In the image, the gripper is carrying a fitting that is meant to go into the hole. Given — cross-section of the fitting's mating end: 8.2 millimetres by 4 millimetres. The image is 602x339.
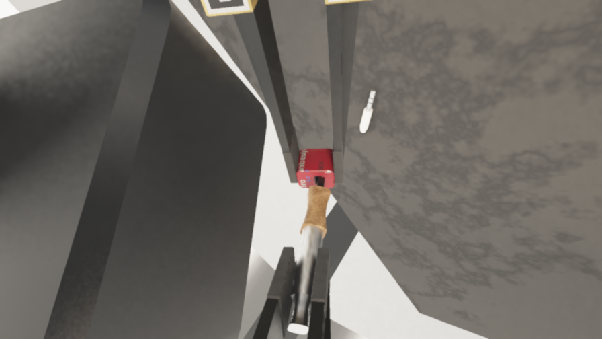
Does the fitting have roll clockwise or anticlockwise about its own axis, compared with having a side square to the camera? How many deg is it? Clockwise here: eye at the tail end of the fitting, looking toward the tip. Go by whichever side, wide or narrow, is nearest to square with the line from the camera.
Hard to tell from this view: somewhere between 20 degrees clockwise and 10 degrees anticlockwise. A closer look or another angle would help.
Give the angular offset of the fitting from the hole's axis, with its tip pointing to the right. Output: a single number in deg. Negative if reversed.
4
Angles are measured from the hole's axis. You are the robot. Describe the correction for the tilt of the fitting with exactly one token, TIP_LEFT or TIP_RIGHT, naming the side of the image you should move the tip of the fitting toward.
TIP_LEFT
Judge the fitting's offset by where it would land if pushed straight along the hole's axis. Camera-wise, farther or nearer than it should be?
Nearer
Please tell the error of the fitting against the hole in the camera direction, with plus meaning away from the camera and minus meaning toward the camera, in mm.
-2.3 mm
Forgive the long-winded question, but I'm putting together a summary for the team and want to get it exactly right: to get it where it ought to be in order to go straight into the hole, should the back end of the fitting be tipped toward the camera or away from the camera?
Away
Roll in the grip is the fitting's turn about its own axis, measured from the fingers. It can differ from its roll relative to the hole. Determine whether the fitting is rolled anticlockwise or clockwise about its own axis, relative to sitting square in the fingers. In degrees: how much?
Unclear from this view: probably between 32 degrees clockwise and 2 degrees clockwise. I'd look again from closer, or from another side.
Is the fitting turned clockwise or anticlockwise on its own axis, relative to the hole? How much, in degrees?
Can't tell exactly from this view: somewhere between 21 degrees clockwise and 9 degrees anticlockwise. I'd look again from closer, or from another side.
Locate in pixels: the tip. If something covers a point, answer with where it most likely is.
[320, 180]
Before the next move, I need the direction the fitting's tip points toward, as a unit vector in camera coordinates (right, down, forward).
[0.16, -0.71, 0.69]
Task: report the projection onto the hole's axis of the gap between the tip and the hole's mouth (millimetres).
1.9 mm
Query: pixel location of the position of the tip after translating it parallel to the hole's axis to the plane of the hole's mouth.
[321, 178]
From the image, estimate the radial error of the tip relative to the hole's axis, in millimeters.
2.8 mm
